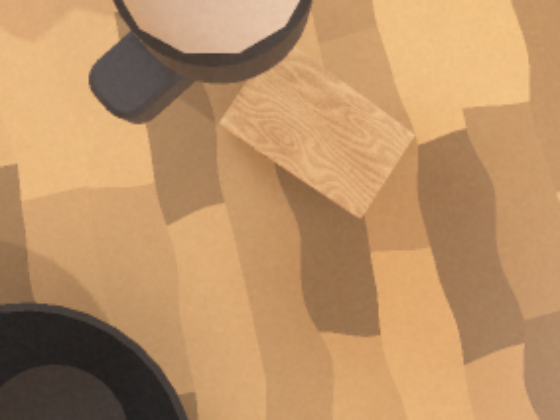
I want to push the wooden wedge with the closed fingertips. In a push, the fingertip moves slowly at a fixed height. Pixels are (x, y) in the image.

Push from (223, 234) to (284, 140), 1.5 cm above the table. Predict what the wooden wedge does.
It slides along with almost no turn.
